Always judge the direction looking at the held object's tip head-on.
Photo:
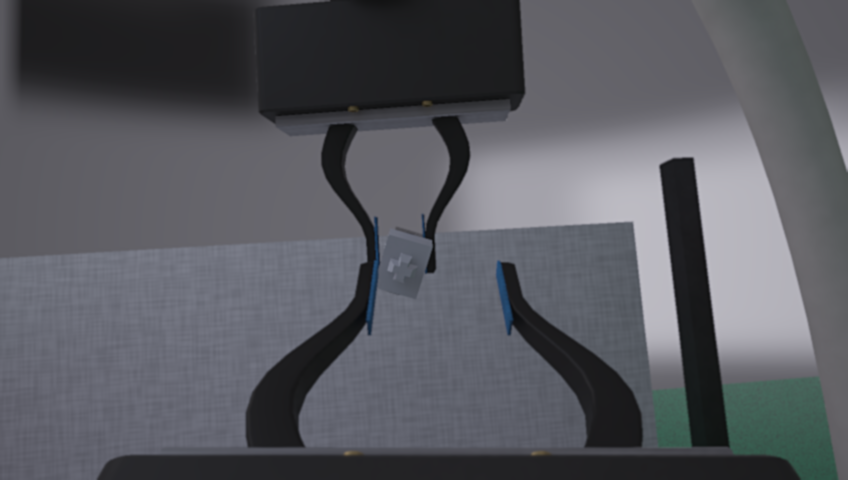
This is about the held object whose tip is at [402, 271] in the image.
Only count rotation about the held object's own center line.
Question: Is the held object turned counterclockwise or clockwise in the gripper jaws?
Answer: Clockwise
